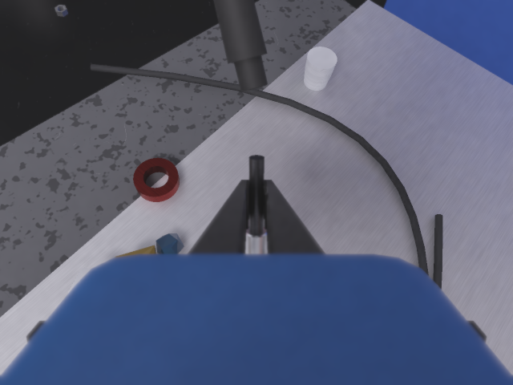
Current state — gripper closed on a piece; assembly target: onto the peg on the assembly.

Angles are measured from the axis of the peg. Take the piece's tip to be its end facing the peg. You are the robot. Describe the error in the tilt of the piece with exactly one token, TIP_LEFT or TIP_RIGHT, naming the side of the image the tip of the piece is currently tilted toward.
TIP_RIGHT
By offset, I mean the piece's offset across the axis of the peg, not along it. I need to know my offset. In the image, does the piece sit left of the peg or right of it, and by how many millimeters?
Left of it, 1.1 mm
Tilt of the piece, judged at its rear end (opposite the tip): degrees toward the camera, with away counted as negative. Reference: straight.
-5°
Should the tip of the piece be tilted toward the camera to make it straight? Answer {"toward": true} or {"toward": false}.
{"toward": false}
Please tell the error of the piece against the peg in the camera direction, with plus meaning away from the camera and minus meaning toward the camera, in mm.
-3.6 mm
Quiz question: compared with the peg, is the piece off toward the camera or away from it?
Toward it
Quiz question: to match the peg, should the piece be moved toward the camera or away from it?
Away from it
